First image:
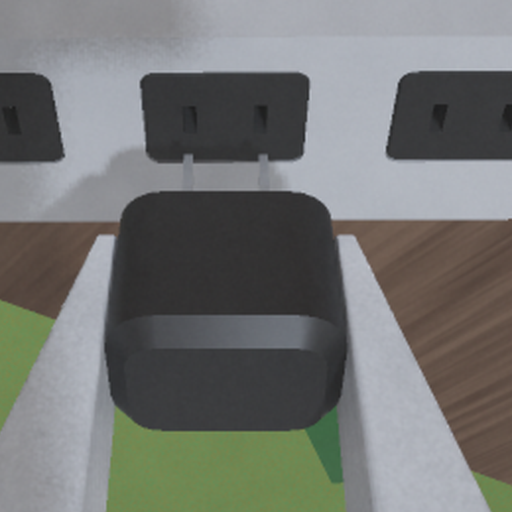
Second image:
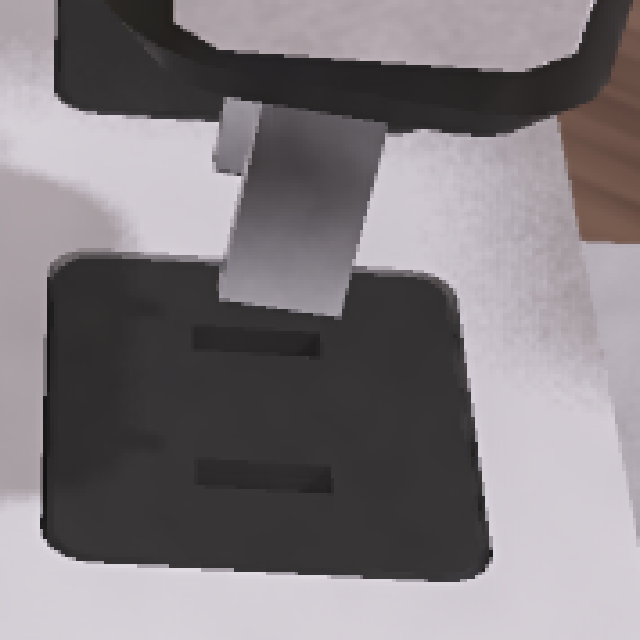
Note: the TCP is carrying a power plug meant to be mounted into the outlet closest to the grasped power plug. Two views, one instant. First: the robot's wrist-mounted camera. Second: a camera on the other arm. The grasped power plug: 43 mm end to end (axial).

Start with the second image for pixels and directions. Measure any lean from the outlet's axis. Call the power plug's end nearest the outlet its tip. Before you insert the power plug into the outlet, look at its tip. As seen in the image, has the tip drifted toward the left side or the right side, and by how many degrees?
The left side, 6 degrees
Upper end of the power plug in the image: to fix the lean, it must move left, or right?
left
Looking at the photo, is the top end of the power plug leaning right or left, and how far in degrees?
Right, 6°
